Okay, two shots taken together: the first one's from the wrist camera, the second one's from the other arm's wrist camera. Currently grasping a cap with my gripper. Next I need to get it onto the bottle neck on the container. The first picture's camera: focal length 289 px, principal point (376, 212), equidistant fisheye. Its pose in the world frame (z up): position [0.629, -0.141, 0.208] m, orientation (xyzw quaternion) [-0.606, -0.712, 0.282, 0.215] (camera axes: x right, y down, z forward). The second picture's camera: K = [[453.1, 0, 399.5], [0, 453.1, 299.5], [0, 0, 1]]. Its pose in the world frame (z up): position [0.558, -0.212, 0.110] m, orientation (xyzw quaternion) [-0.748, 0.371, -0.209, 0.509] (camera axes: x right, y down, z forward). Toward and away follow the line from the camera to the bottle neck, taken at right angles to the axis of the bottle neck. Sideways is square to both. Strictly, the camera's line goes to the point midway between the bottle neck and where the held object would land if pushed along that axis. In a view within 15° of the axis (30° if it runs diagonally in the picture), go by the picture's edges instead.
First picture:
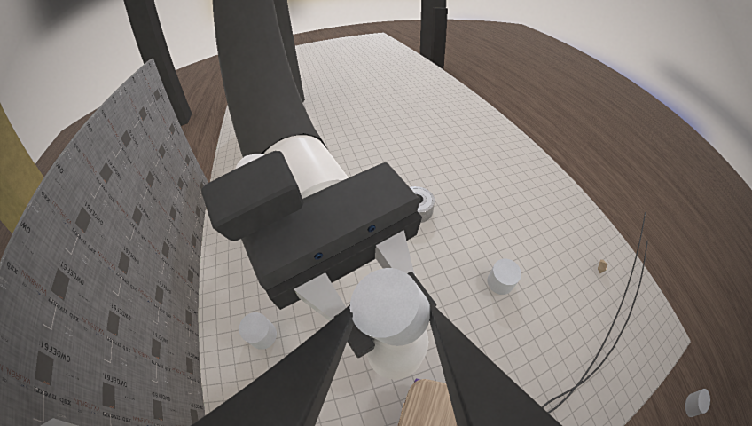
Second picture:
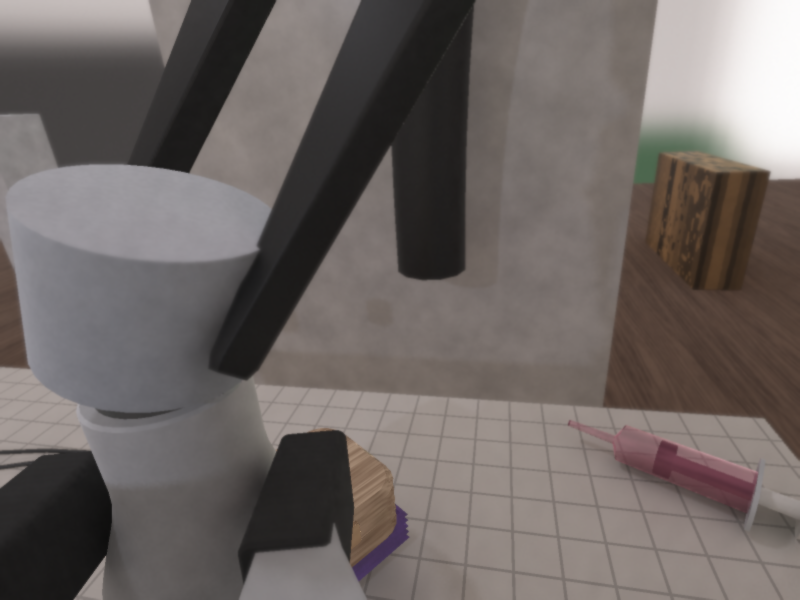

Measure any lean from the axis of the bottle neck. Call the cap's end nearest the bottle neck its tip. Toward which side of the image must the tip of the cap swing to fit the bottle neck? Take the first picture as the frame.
Left
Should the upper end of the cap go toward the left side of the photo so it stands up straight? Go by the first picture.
No
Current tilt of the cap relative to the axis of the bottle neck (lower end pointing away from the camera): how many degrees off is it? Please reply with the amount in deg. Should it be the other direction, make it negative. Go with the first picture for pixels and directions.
+8
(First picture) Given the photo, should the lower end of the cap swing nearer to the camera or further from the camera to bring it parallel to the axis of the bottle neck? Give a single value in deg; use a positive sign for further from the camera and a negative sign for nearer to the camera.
-8
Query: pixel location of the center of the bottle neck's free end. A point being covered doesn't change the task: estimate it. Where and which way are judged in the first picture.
(398, 319)
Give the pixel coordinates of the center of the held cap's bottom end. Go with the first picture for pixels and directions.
(399, 314)
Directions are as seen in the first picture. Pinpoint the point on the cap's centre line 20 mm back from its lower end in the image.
(384, 302)
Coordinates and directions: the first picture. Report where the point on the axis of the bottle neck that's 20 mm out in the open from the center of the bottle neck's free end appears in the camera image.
(400, 303)
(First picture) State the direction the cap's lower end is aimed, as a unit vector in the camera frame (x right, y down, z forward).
[0.37, 0.55, 0.75]
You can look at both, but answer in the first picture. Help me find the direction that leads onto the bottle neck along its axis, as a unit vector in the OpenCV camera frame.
[0.04, 0.66, 0.75]
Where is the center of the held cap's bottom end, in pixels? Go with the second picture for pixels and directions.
(156, 340)
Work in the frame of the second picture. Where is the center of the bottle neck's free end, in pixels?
(167, 378)
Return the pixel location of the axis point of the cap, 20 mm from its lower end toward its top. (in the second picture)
(160, 217)
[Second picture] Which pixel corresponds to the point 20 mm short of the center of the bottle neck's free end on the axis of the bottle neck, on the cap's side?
(129, 255)
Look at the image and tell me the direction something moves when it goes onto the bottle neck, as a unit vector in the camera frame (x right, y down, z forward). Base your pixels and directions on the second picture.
[0.06, 0.92, 0.39]
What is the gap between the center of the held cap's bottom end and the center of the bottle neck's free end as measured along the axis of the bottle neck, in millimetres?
7 mm
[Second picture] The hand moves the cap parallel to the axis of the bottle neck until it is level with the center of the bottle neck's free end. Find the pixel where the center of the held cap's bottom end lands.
(167, 378)
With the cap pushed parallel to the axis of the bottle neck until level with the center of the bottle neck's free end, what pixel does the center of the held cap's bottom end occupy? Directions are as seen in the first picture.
(398, 319)
